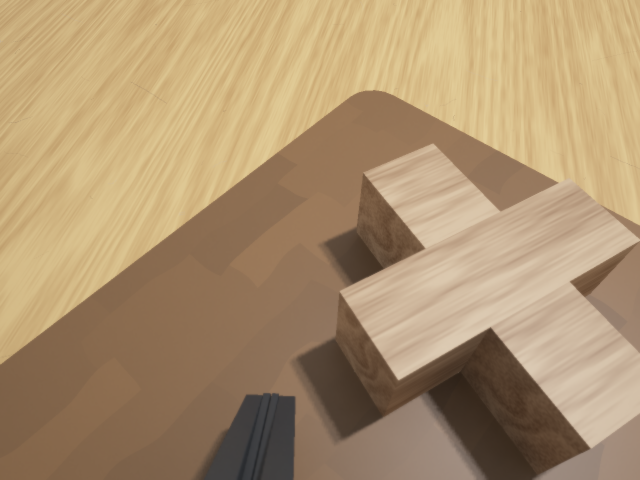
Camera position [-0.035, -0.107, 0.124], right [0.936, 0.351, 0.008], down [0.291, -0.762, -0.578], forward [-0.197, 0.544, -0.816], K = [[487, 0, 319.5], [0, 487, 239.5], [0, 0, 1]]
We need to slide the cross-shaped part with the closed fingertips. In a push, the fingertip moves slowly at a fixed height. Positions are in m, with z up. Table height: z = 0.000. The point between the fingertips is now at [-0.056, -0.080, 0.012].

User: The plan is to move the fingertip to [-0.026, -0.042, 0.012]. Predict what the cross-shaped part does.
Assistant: It slides along with almost no turn.
